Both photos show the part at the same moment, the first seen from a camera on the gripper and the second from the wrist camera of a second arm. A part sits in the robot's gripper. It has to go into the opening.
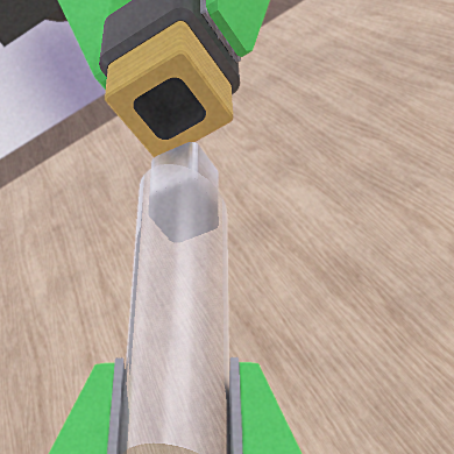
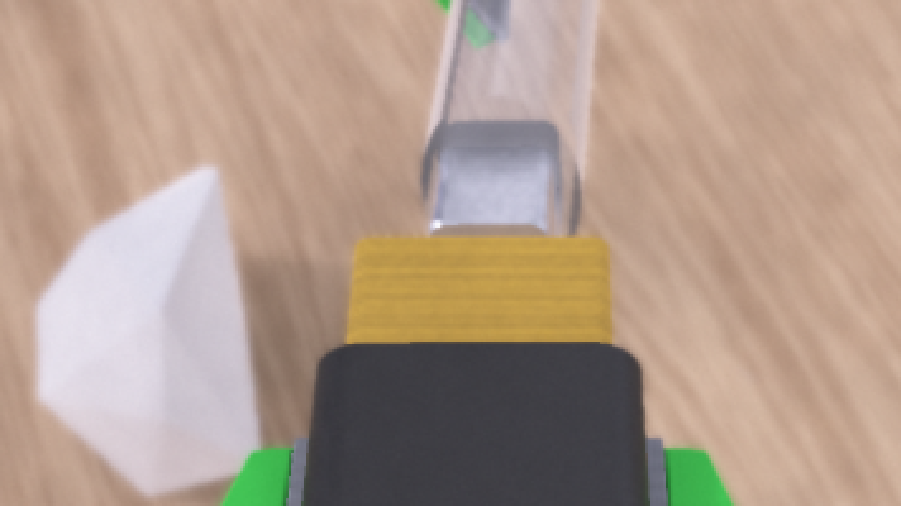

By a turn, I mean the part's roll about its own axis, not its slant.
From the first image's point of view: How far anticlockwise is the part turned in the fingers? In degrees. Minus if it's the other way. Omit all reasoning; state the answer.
29
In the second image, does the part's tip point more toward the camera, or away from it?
Toward
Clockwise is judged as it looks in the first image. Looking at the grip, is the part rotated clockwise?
No
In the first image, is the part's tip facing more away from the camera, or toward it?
Away
